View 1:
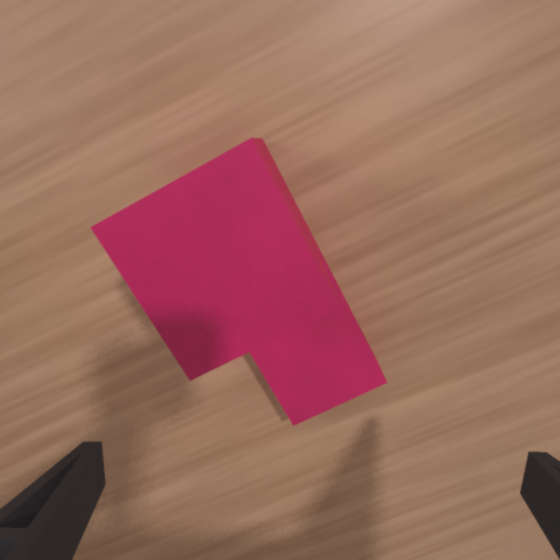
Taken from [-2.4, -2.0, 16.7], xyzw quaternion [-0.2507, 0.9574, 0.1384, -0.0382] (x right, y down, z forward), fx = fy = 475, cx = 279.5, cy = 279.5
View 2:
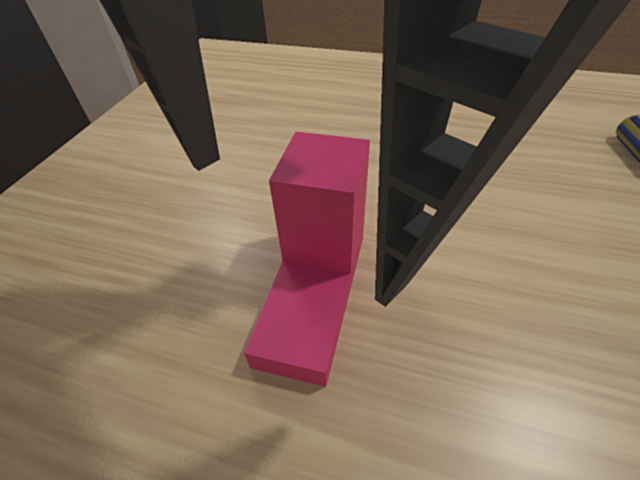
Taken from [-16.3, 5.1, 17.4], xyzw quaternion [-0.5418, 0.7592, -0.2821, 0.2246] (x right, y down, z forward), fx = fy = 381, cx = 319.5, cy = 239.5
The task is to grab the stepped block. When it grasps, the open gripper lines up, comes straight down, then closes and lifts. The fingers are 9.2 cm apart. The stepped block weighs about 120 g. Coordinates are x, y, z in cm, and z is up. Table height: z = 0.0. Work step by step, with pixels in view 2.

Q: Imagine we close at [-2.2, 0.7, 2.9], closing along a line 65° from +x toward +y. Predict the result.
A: Open fingertips: [243, 213] and [412, 223]
Their height above the table: 2.9 cm
Way in: clear.
The fingers overlap it by 4.2 cm from their tips.
Width at the pads: 4.0 cm
Once gripped, the pads press on it about 10° from head-on.
Weight: about 120 g
Center of mass: [319, 238], 1.5 cm horizontally from the middle of where it's gripped
The pads can hold that.
Answer: It's held firmly, and lifts cleanly.
